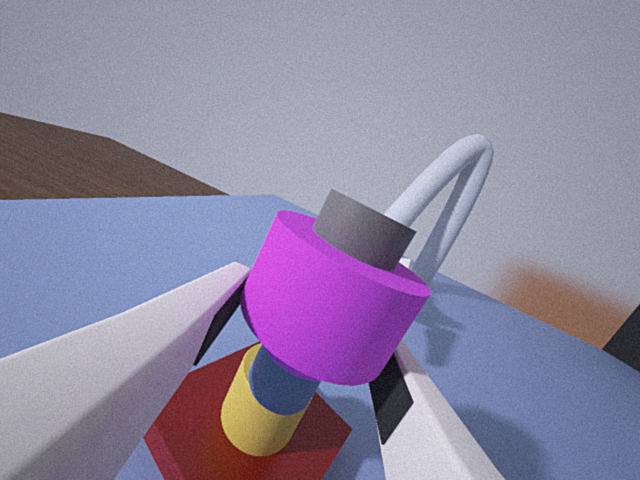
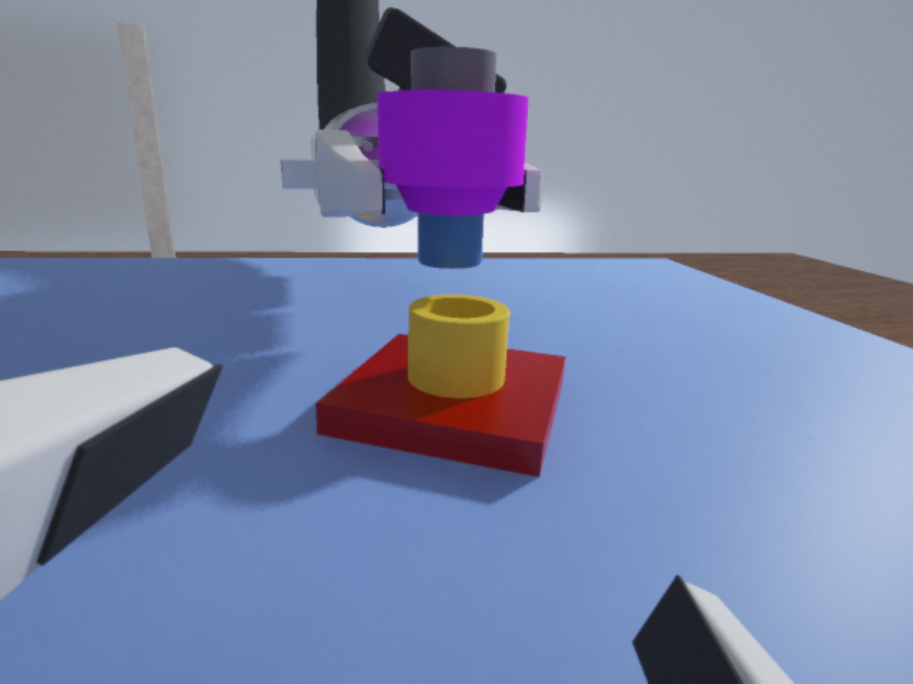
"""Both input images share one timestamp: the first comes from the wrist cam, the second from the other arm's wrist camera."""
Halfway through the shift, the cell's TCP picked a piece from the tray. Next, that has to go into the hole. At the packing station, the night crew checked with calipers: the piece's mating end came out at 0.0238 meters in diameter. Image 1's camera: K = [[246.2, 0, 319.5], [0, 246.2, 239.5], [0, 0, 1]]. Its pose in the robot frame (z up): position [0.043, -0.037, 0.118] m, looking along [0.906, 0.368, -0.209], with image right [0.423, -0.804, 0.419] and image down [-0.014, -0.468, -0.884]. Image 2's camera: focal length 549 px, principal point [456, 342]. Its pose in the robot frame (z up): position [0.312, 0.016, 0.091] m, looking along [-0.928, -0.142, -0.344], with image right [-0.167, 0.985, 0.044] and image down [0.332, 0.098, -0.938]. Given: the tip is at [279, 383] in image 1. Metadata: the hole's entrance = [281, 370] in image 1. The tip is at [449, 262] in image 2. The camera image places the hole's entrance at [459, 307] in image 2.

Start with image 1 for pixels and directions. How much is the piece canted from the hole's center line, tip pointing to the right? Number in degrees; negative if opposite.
-1.2
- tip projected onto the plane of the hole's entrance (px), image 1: [267, 407]
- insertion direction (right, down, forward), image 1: [-0.42, 0.88, 0.21]
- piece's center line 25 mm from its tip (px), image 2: [451, 191]
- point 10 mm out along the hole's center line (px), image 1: [289, 352]
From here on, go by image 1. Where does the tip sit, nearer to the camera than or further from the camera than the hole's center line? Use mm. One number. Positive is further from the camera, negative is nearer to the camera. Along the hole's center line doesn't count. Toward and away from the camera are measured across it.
-19.3
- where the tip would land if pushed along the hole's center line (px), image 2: [448, 292]
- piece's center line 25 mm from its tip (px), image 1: [309, 327]
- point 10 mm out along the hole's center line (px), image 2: [460, 278]
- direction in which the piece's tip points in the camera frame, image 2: [-0.02, 0.94, 0.35]
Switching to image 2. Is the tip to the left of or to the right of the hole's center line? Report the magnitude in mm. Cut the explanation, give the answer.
4.1 mm left
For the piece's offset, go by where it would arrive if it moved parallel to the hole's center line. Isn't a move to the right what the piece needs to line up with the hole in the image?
Yes
